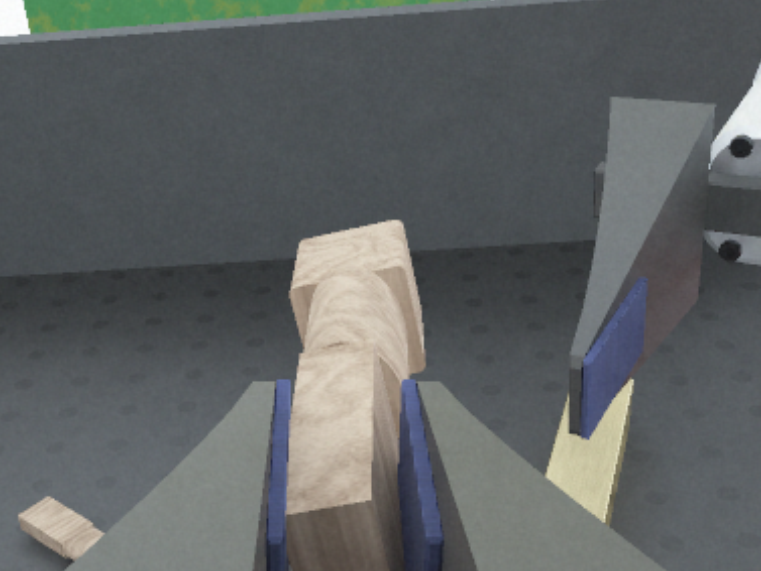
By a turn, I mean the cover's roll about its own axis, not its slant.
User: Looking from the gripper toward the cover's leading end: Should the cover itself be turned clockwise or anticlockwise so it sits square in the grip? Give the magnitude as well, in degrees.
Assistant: 13.7 deg clockwise
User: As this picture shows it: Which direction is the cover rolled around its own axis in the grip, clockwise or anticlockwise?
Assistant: Anticlockwise
